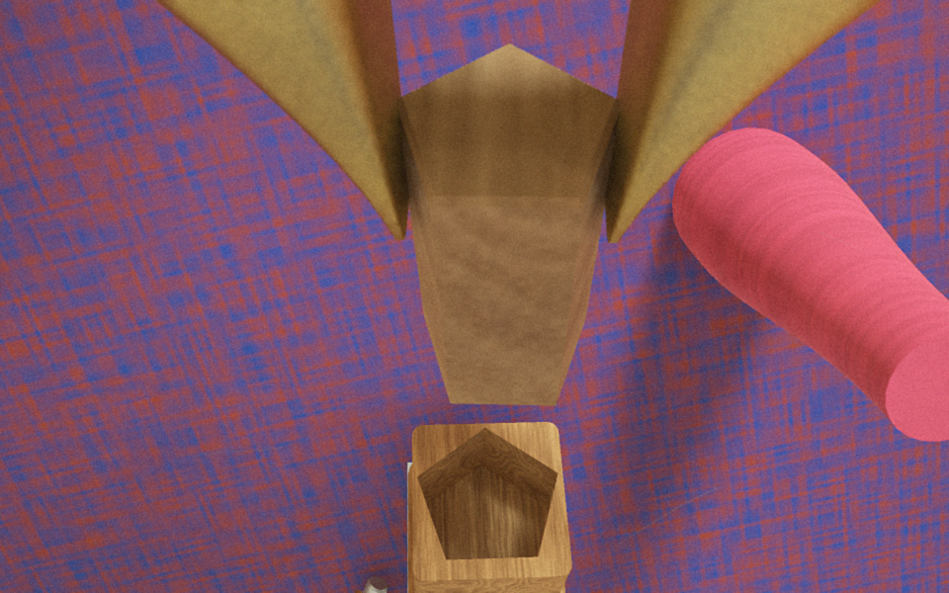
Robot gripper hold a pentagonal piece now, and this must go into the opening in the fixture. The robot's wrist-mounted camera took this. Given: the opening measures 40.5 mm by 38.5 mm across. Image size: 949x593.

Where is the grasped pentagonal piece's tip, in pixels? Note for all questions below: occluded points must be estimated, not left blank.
[504, 343]
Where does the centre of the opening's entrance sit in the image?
[489, 497]
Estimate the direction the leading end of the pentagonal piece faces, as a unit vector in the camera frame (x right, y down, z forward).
[0.02, 0.53, 0.85]
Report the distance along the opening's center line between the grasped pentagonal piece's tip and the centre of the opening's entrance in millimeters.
54.8 mm
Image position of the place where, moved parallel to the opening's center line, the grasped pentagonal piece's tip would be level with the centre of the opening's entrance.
[492, 435]
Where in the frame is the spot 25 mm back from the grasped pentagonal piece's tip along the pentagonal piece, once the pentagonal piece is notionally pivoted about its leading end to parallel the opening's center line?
[511, 286]
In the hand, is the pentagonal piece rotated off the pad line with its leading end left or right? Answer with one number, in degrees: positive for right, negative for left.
0
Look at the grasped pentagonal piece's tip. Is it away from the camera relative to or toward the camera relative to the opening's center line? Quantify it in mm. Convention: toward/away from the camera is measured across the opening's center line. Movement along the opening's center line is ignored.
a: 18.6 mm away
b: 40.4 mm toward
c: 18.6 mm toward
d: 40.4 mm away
a
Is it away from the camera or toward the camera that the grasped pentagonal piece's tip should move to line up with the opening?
Toward
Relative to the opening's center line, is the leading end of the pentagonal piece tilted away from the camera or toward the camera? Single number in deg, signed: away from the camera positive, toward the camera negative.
1
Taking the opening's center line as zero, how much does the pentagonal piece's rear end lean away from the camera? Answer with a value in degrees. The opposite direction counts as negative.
-1
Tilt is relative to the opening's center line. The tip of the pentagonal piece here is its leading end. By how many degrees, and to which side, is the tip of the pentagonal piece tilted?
3° to the right
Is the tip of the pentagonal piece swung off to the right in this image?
Yes.
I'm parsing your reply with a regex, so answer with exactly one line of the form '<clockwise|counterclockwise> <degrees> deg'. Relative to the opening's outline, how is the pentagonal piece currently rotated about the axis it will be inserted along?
clockwise 4 deg
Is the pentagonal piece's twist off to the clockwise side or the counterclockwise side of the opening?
clockwise
